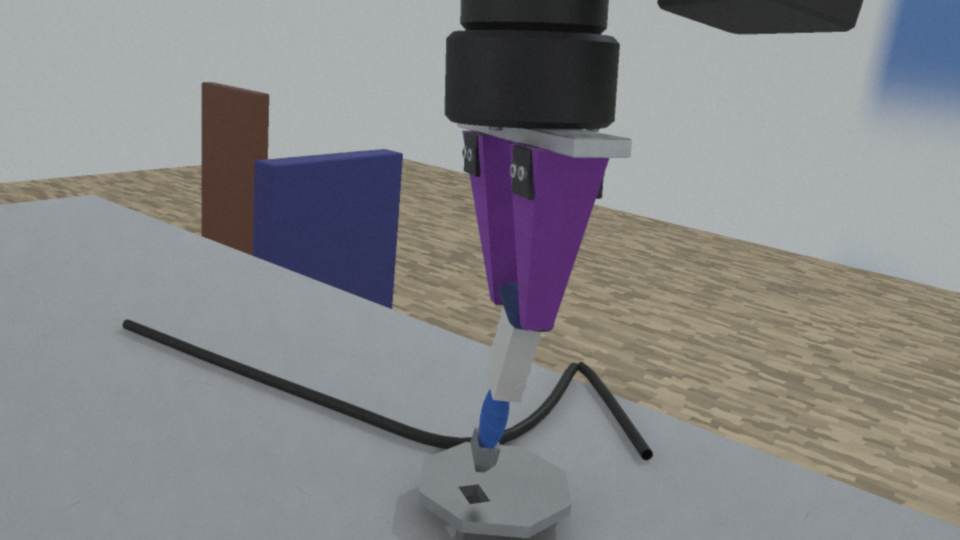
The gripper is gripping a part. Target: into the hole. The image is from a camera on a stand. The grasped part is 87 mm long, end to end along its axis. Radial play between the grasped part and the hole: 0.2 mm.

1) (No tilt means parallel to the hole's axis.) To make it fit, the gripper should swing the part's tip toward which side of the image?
Right
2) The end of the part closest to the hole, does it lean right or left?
It leans left.
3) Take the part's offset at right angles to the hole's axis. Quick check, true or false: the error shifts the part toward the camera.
False
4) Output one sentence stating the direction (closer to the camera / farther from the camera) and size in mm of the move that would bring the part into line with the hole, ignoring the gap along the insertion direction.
Move it 3.1 mm closer to the camera.
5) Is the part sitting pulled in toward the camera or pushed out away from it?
Pushed out away from the camera, 3.1 mm.
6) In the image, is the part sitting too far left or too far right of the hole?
Right
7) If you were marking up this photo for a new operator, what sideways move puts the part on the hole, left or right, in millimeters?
Left, 0.9 mm
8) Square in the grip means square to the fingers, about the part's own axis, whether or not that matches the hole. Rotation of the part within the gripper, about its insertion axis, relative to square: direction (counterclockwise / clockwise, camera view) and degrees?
clockwise, 6°
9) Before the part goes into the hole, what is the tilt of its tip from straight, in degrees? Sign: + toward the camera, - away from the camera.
-7°
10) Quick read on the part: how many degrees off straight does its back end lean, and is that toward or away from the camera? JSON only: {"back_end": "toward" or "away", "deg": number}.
{"back_end": "toward", "deg": 7}
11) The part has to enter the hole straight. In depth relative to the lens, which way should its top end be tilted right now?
Away from the lens
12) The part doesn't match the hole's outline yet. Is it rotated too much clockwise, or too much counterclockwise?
It's rotated too much clockwise.
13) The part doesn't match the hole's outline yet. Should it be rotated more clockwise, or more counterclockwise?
It should be rotated more counterclockwise.
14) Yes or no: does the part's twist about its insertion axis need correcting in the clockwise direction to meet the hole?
No
